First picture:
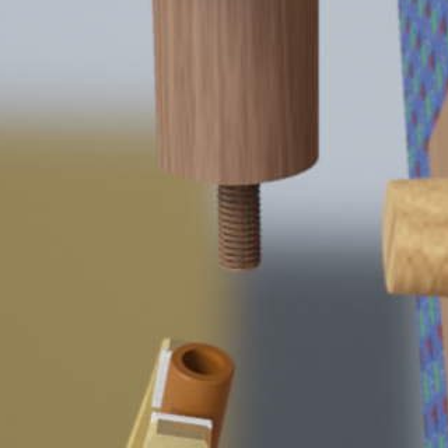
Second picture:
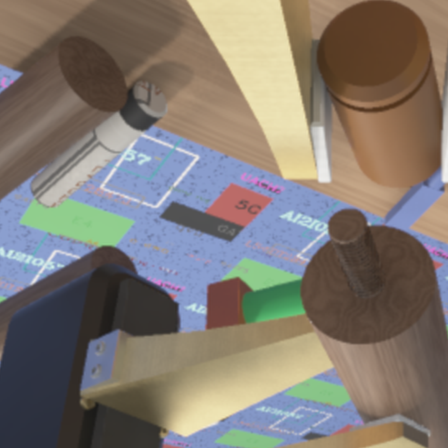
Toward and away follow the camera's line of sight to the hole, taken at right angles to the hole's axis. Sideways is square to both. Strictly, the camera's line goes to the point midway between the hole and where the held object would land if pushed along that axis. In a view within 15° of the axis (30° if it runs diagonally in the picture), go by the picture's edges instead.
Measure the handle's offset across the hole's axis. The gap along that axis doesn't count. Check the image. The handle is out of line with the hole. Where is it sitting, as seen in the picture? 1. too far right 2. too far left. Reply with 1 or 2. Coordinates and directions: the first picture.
1
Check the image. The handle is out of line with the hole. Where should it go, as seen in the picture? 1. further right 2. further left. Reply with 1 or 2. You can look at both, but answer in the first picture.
2
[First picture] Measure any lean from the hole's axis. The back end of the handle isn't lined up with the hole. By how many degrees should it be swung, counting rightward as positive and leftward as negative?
+12°
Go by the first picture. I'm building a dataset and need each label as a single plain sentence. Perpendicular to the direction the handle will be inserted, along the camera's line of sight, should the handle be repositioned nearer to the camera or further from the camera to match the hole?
It should be repositioned further from the camera.
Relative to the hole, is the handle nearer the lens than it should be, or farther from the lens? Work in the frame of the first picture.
Nearer
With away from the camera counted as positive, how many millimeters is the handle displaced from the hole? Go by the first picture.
-14.8 mm
